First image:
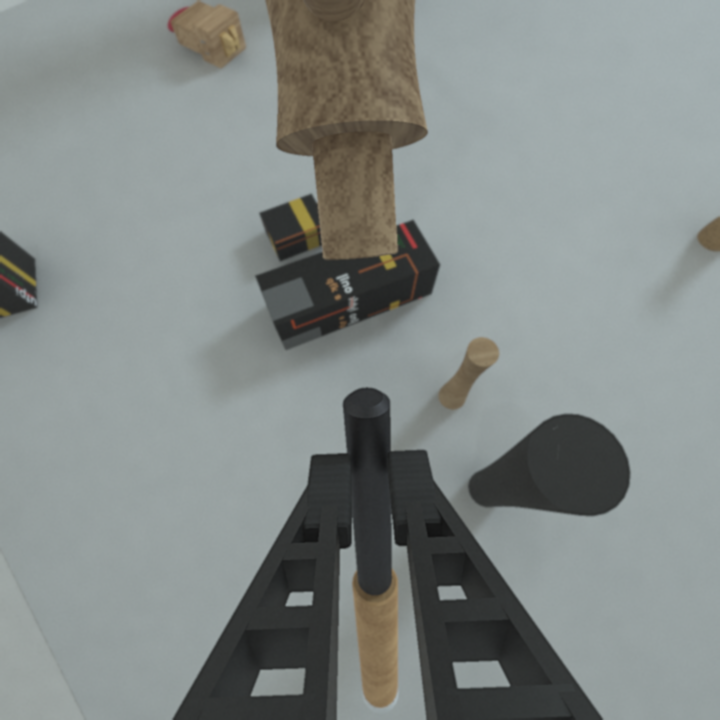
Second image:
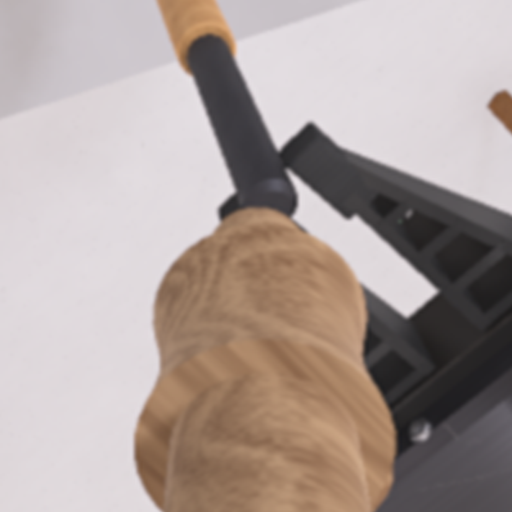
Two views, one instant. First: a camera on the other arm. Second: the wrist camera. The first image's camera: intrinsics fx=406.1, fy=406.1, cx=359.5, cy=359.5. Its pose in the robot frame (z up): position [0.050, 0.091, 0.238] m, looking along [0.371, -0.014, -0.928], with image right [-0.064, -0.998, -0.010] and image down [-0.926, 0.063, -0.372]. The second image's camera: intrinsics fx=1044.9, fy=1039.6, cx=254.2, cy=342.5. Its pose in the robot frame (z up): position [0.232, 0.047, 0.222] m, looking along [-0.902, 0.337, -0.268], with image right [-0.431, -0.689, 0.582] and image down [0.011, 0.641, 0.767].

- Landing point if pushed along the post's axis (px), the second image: (224, 167)

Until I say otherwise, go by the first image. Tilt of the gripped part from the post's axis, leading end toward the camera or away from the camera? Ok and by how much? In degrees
14 degrees toward
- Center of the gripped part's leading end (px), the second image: (256, 253)
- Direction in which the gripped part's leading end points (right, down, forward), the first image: [0.08, 0.95, 0.29]
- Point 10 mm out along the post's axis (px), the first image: (364, 353)

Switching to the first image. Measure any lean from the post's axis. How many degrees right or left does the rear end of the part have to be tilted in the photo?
2° right.

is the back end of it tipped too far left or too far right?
left

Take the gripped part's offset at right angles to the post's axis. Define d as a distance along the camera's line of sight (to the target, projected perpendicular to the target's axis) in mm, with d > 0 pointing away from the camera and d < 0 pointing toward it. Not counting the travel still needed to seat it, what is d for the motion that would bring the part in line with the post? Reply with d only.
-11.9
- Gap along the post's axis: 25.1 mm
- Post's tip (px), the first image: (366, 396)
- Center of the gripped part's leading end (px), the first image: (360, 255)
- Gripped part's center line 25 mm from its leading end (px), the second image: (260, 341)
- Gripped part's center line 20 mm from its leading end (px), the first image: (351, 141)
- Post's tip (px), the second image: (272, 208)
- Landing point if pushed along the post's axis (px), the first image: (365, 365)
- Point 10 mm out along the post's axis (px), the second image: (286, 241)

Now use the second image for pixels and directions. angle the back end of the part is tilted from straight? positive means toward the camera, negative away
+12°

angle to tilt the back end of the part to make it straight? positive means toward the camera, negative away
-12°

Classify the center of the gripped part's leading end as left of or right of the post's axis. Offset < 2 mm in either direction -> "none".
Left

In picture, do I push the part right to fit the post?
Yes
